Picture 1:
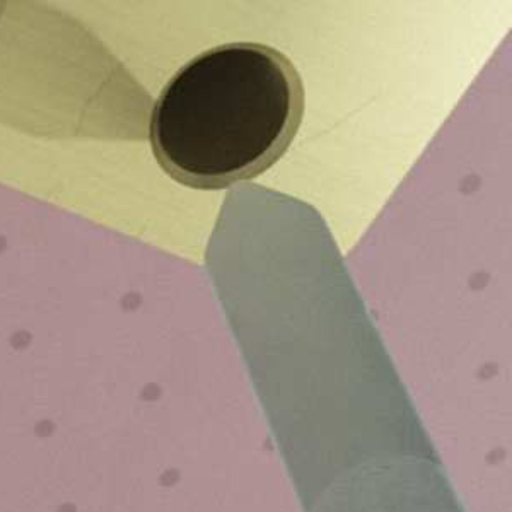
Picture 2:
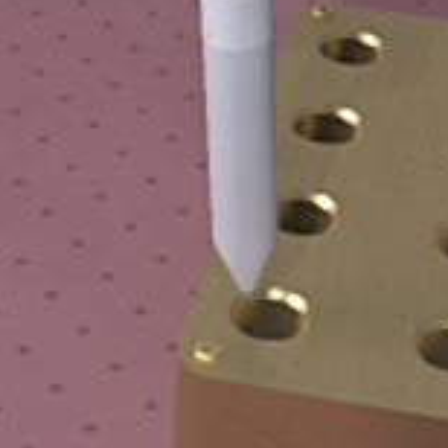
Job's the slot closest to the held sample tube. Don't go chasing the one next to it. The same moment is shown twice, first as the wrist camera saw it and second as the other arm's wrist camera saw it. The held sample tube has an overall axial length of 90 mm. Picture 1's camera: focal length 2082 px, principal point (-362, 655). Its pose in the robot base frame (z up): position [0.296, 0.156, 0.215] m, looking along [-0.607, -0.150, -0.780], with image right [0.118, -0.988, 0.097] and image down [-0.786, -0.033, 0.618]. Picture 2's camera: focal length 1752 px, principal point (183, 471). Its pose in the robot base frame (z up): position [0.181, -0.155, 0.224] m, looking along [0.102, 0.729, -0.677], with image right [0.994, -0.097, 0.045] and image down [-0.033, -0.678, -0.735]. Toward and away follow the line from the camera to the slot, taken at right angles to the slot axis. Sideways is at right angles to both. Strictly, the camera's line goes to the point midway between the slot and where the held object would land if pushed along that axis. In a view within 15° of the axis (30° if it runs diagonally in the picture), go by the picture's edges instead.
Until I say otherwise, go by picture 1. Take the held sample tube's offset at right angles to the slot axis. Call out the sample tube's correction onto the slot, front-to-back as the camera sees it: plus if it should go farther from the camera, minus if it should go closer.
-3.3 mm
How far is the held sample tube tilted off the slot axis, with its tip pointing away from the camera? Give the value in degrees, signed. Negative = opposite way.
-0.6
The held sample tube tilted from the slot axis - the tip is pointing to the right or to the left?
right
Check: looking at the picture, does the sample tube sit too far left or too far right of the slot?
Too far left
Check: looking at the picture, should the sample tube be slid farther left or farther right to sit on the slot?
Farther right
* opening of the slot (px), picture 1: (227, 117)
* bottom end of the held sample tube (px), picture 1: (240, 192)
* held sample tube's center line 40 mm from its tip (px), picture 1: (362, 468)
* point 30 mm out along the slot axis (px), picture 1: (347, 275)
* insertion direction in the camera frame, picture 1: [-0.10, -0.62, 0.78]
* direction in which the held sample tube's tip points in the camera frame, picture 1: [-0.02, -0.68, 0.73]
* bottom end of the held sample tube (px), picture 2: (247, 287)
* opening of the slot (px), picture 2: (269, 314)
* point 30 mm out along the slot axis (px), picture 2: (284, 162)
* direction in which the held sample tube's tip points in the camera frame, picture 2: [0.05, 0.77, 0.63]
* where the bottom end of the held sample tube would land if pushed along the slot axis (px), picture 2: (244, 317)
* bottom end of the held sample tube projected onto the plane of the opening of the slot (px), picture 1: (219, 162)
